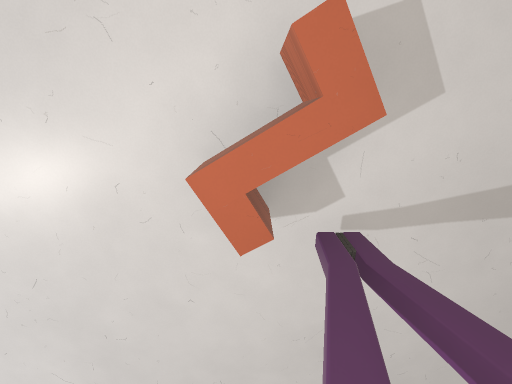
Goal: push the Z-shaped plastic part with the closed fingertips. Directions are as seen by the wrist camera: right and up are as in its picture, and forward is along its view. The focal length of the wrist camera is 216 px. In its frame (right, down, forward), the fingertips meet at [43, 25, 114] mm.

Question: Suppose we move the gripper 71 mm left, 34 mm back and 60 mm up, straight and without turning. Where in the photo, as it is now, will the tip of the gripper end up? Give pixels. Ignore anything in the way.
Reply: [179, 97]

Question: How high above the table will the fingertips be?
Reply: 26 mm

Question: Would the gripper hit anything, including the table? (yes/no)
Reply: yes

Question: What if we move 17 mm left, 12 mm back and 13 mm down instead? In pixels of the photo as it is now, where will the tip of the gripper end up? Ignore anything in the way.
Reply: [310, 272]
